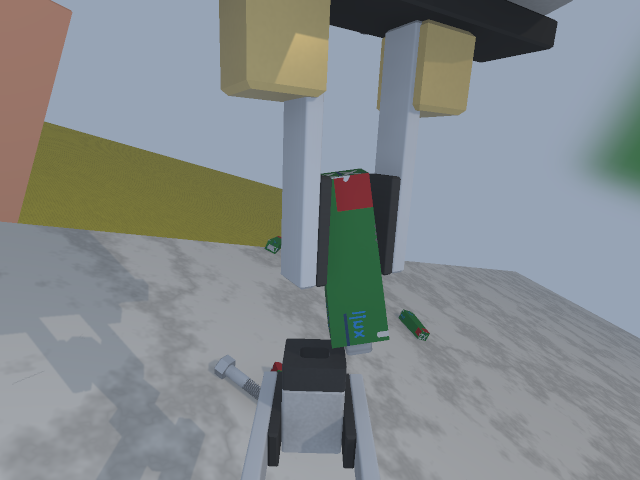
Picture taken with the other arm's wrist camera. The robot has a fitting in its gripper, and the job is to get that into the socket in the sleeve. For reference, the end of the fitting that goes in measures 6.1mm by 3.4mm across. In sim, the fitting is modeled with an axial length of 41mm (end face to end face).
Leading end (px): [358, 350]
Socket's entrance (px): [314, 352]
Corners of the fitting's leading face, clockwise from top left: [344, 347], [370, 343], [373, 352], [346, 356]
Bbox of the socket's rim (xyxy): [299, 347, 329, 358]
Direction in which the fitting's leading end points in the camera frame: [0.12, 0.95, 0.29]
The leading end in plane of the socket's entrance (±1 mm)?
Yes
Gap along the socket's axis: 0.9 mm
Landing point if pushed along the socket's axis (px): [358, 353]
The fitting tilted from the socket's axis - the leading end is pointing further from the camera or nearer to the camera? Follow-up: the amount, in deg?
Further, 1°
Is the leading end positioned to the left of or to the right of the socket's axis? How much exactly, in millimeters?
Right, 10.1 mm
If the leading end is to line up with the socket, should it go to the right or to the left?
Left
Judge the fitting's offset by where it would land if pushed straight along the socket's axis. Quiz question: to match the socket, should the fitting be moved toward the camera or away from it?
Toward it
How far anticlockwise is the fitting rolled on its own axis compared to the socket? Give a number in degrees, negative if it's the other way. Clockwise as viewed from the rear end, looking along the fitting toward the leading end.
+4
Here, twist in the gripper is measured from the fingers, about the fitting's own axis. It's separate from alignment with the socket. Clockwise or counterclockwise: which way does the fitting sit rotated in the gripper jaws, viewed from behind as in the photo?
Clockwise
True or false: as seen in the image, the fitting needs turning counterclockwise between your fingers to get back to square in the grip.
True
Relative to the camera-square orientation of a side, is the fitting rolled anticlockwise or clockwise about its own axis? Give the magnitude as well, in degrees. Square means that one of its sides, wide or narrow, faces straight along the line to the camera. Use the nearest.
Anticlockwise, 6°
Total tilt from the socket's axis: 9°
